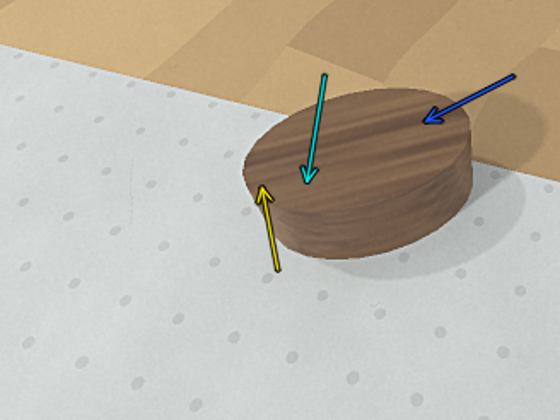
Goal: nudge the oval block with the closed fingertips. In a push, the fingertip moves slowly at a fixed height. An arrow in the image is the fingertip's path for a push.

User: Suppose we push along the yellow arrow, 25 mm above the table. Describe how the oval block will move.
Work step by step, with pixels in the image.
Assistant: The push goes from (277, 270) to (262, 187).
In the image, it goes mostly up.
The center of mass is at (367, 172). Projected to the push's height, it's at (362, 156).
The push's line passes left of the center of mass.
Pushing up, left of the center of mass, turns it clockwise.
Answer: It slides, and turns clockwise by about 25° (seen from above).
